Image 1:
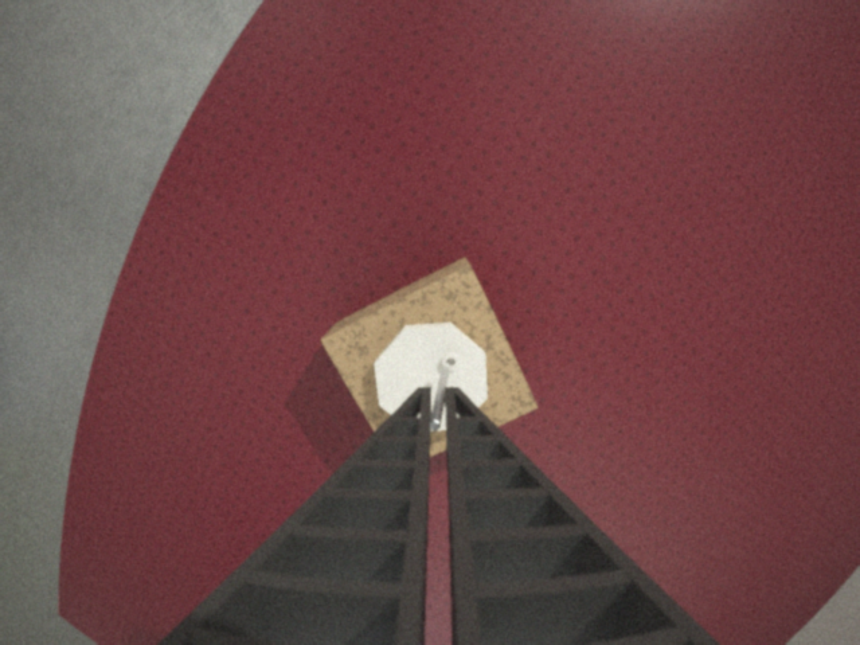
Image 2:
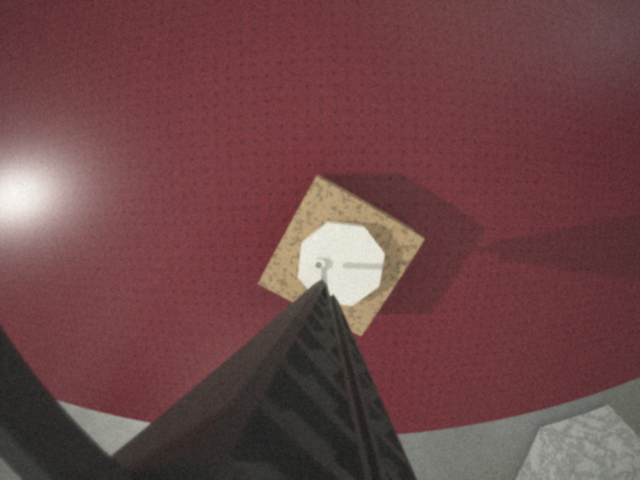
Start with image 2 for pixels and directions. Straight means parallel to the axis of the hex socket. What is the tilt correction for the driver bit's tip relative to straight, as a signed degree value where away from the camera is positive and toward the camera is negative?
+4°

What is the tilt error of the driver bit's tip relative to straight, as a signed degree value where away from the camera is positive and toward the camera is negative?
-4°

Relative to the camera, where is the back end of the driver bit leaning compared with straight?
Away from the camera

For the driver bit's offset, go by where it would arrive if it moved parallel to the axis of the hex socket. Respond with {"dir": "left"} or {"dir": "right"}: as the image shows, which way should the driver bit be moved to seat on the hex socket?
{"dir": "left"}
